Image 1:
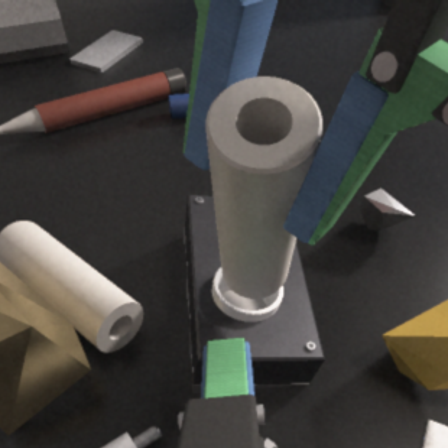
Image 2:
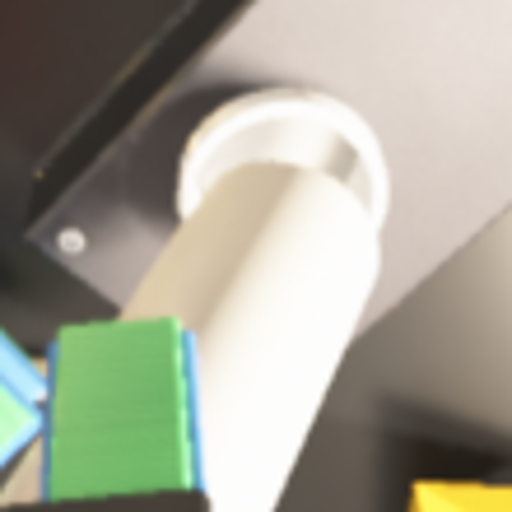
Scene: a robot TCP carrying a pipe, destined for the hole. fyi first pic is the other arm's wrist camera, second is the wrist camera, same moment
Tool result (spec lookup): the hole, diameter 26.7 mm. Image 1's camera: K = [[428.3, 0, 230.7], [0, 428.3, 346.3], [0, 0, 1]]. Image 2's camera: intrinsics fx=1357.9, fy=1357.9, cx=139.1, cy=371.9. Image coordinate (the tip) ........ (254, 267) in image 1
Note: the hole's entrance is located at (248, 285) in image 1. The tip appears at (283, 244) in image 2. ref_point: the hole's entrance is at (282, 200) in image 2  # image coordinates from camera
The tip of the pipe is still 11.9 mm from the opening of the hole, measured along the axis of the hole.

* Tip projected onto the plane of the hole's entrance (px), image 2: (277, 205)
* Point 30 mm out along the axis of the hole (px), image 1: (264, 231)
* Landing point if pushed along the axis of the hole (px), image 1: (249, 287)
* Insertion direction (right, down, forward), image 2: [0.02, -0.56, 0.83]

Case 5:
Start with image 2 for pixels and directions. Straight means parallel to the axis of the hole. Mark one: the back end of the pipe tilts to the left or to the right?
left

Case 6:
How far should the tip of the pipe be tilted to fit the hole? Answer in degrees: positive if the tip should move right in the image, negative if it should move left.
-21°

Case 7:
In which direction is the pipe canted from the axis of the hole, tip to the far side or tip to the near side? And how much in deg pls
Near side, 1 degree
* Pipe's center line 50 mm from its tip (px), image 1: (259, 192)
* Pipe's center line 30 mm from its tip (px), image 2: (212, 371)
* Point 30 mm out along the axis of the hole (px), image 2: (299, 306)
